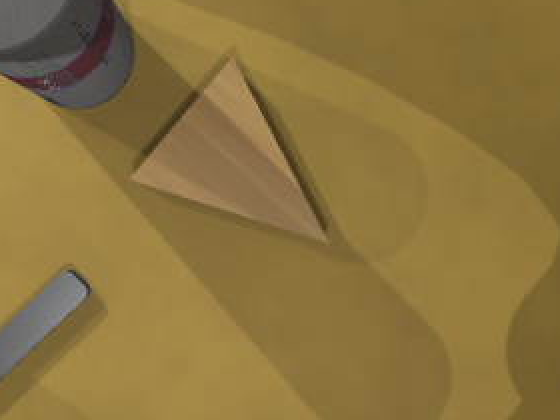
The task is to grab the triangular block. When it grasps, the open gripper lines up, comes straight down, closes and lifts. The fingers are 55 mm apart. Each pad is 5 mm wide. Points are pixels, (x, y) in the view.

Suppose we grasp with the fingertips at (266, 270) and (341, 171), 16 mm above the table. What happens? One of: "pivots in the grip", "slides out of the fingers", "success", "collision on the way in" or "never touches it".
success
